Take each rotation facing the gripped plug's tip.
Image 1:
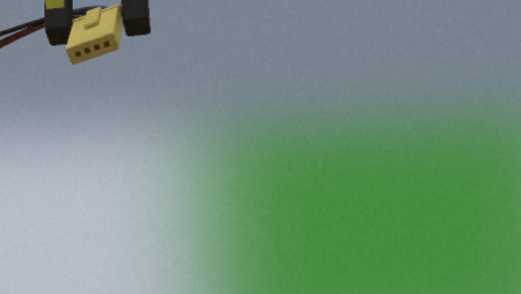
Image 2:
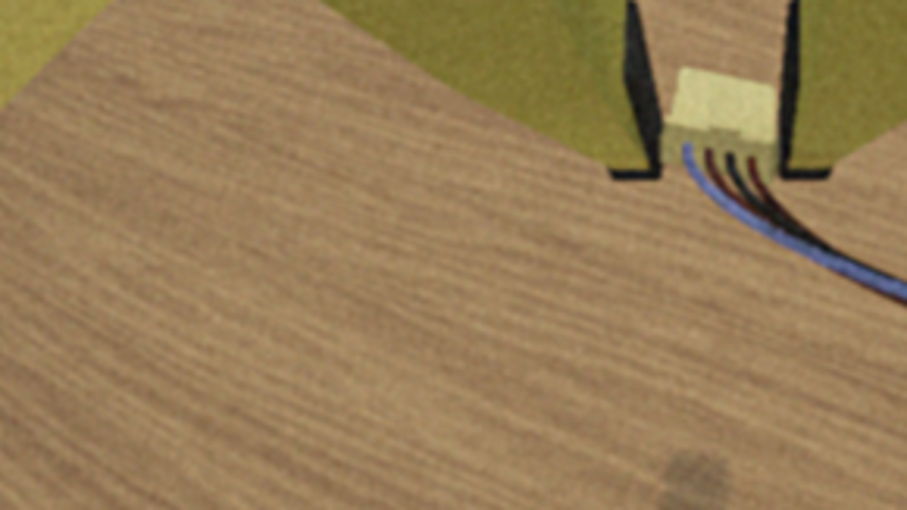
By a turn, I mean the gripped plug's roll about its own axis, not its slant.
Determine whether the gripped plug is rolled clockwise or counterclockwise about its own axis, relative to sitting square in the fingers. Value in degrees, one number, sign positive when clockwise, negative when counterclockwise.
-12.8
